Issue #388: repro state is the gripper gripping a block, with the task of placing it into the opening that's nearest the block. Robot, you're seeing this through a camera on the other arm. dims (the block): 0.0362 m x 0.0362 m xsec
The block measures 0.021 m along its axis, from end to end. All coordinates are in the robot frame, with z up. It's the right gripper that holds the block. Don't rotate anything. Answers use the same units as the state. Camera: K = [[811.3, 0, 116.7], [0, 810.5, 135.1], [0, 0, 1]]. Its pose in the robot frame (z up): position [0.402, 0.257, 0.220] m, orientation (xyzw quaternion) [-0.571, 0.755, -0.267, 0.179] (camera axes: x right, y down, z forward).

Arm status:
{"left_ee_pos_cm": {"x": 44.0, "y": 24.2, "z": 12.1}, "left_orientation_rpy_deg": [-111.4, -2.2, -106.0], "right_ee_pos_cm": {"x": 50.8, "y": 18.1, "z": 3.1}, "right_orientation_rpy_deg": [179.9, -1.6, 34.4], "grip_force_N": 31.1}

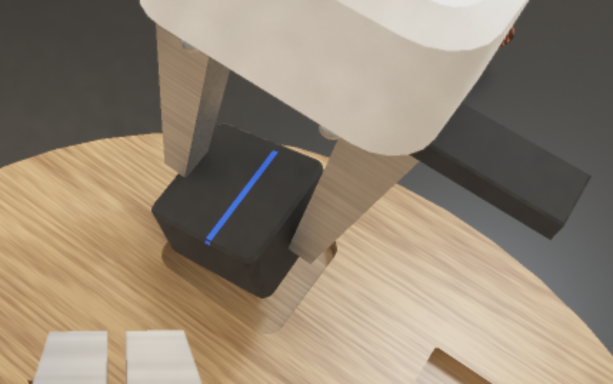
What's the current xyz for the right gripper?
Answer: {"x": 50.8, "y": 18.1, "z": 3.1}
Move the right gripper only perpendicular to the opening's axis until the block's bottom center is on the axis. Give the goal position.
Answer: {"x": 50.5, "y": 18.1, "z": 3.1}
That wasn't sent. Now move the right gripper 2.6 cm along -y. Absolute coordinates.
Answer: {"x": 50.8, "y": 15.5, "z": 3.1}
